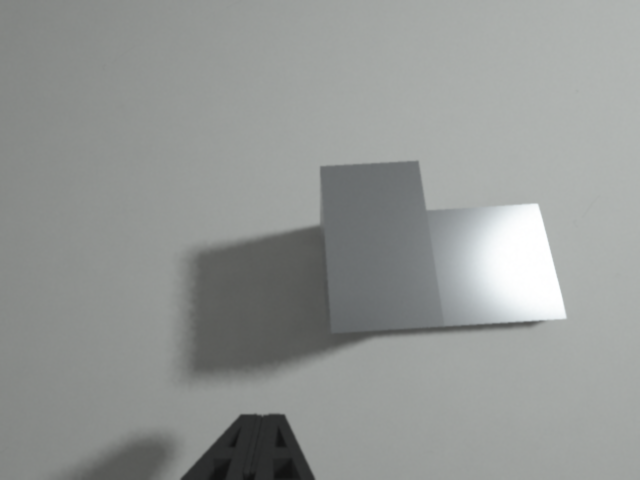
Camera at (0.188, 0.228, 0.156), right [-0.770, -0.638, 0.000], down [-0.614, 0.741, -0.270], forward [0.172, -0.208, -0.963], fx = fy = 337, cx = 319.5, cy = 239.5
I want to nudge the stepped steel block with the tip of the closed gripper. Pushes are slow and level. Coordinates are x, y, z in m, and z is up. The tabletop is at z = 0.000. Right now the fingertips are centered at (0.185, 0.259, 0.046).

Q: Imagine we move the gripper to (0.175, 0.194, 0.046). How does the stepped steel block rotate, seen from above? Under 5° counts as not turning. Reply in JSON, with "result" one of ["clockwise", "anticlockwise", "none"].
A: {"result": "none"}
